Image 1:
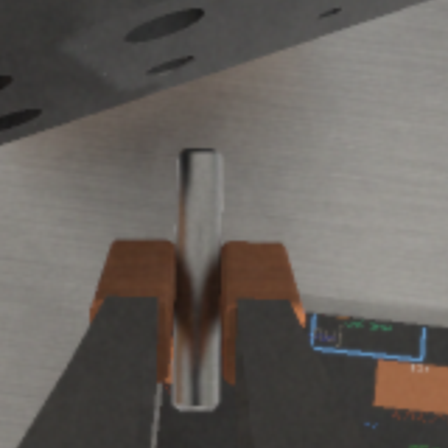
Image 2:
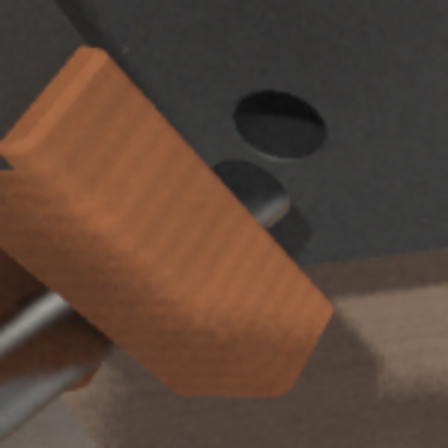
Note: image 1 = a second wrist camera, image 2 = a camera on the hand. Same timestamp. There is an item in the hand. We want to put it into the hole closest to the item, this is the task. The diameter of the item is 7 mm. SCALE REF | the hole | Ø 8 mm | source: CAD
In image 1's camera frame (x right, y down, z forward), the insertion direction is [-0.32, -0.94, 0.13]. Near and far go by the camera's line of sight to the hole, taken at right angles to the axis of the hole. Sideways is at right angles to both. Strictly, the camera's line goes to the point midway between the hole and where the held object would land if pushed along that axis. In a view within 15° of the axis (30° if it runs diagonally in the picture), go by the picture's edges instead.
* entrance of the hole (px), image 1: [169, 67]
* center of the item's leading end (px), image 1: [200, 150]
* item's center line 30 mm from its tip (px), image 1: [196, 348]
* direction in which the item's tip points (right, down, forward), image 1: [0.02, -0.99, 0.14]
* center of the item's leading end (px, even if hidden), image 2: [255, 187]
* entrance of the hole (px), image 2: [279, 127]
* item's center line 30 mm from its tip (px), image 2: [24, 359]
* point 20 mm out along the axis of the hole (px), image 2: [237, 213]
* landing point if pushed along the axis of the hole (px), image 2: [283, 129]
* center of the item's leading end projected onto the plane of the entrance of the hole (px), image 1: [171, 67]
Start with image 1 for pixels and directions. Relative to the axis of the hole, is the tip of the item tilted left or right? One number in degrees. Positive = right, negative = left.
+20.0
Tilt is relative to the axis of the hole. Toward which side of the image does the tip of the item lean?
Right
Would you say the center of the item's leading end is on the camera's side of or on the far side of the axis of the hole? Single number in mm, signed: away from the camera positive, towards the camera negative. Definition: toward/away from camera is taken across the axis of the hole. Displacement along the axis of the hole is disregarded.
0
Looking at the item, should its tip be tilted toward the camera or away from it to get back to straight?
toward
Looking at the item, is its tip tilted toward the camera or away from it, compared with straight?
away
